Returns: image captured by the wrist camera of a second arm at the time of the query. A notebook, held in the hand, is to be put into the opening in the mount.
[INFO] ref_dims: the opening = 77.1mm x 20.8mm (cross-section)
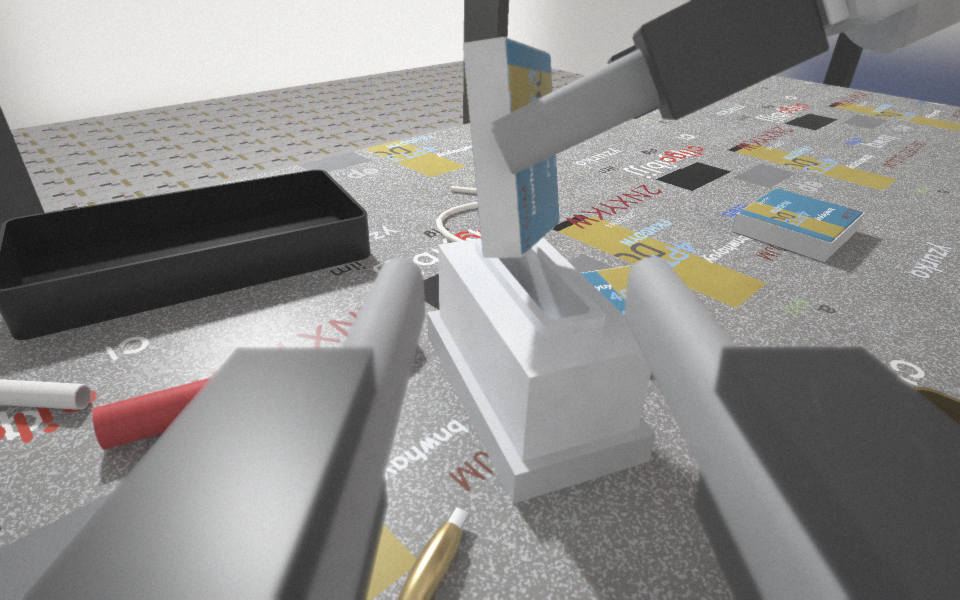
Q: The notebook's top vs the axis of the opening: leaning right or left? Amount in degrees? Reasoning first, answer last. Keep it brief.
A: Lower end at (525, 238)
50 mm back along its center line: (517, 126)
If it were straight, that would be at (533, 130)
The difference has a component of 16.9 px left
At about 2.33 px/mm, that's 16.9 / 2.33 = 7.3 mm
Its top leans asin(7.3 / 50) = 8° that way, so its lower end points right
Final answer: left, 8 deg

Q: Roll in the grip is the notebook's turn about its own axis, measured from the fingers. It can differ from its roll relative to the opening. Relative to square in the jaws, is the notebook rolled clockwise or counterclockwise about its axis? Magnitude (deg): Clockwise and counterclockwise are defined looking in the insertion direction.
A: clockwise, 12 deg

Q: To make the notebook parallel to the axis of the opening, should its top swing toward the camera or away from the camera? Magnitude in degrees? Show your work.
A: If it were straight, the notebook would be seen about 64° from end-on
It's seen about 79° from end-on
Its top leans 79 - 64 = 15° away from the camera, so its lower end points toward the camera
Final answer: toward, 15 deg

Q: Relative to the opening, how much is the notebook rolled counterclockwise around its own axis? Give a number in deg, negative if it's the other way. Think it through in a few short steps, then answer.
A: Across its lower end, its midline runs from (508, 238) to (542, 238)
Matched to the opening, that would run from (509, 241) to (541, 235)
So it's rolled about 39° clockwise
Final answer: -39

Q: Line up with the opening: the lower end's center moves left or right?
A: right
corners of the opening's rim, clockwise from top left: (484, 241), (520, 236), (593, 311), (550, 320)
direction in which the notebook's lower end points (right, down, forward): [0.09, 0.95, 0.29]
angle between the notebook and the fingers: 70 deg
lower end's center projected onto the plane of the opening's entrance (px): (522, 272)
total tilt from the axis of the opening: 17 deg
